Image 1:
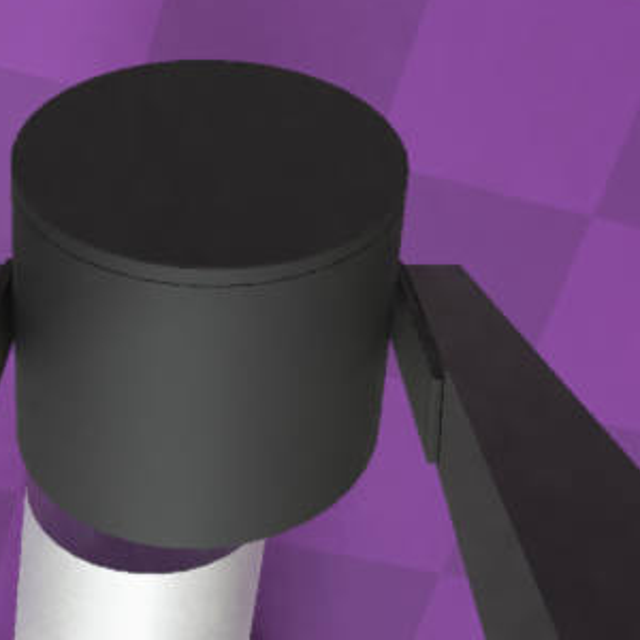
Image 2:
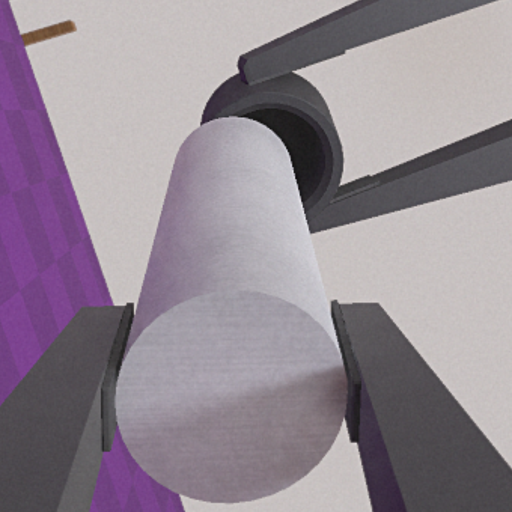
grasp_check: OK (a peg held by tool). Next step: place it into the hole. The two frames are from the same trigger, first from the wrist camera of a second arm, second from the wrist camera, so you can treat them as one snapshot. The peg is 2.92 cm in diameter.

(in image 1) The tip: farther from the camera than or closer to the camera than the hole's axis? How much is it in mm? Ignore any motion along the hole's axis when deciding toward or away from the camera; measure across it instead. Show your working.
Image 1: tip at (151, 480), hole at (201, 411)
Image 2: tip at (233, 175), hole at (270, 164)
Let g be the gap along the axis, d the offset away from image 1's camera, and s the offset to the right in image 1
s ≈ -5.3 mm
In image 1 it looks 7.9 mm out along the axis: 0.75 g - 0.66 d - 0.01 s = 7.9
In image 2 it looks -9.4 mm across the axis (right is positive): -0.99 d + 0.17 s = -9.4
Solving: g = 18.0 mm, d = 8.6 mm
Answer: 8.6 mm farther
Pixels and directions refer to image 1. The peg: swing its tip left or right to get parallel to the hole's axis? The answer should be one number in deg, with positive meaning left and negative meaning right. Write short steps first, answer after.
Tip at (151, 480)
20 mm back along its center line: (137, 604)
If it were straight, that would be at (148, 601)
The difference has a component of 10.9 px left
At about 8.09 px/mm, that's 10.9 / 8.09 = 1.3 mm
Its tail end leans asin(1.3 / 20) = 4° that way, so its tip points right
Answer: +4
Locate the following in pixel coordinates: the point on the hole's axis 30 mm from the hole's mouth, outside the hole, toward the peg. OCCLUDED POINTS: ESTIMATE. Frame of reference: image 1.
(191, 609)
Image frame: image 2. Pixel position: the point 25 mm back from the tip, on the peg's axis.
(233, 201)
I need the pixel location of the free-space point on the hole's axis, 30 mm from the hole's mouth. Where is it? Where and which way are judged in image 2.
(274, 201)
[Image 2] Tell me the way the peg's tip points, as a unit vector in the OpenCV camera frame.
[-0.16, -0.20, 0.97]
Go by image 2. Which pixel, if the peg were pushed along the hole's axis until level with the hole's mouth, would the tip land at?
(233, 154)
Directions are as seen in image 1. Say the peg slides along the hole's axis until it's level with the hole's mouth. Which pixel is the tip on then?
(155, 360)
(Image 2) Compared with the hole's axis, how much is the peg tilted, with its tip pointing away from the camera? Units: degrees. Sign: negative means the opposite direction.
+4
